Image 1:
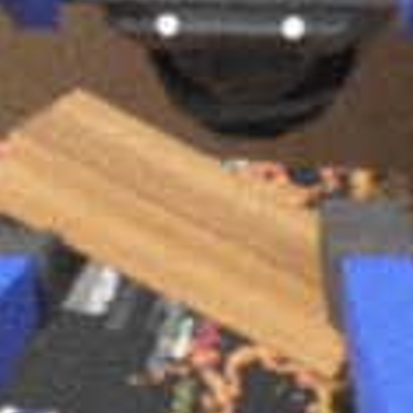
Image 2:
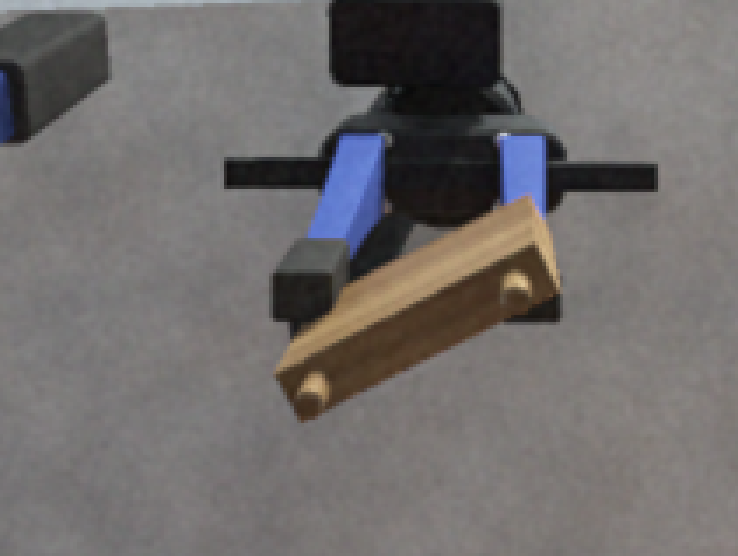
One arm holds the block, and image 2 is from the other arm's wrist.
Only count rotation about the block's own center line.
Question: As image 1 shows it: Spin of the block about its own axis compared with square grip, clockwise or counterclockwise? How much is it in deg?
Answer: 28 deg clockwise
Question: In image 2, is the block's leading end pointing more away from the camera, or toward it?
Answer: toward
